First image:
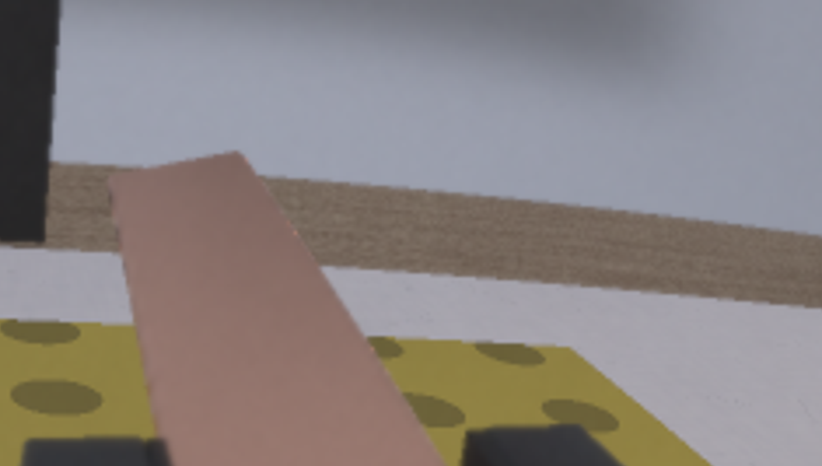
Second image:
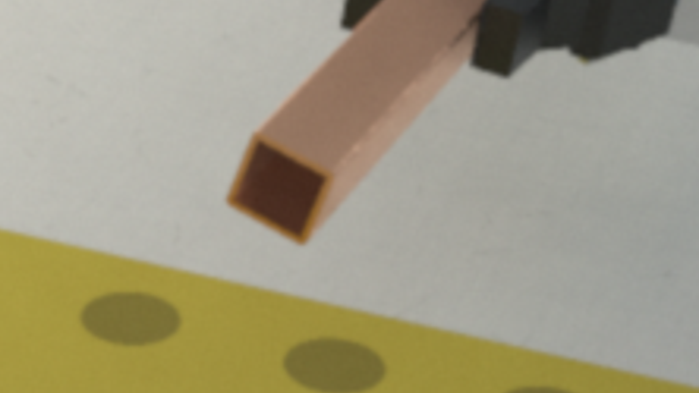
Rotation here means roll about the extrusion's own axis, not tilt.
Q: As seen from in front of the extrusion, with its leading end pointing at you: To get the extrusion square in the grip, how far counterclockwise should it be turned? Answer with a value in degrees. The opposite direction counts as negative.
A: 11.4
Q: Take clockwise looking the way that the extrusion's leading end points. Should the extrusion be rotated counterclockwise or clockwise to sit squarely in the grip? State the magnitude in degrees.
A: 11.4 degrees clockwise
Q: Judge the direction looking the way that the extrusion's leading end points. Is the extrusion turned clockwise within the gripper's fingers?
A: No
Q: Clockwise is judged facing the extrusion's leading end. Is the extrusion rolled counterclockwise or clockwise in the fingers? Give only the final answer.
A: Clockwise
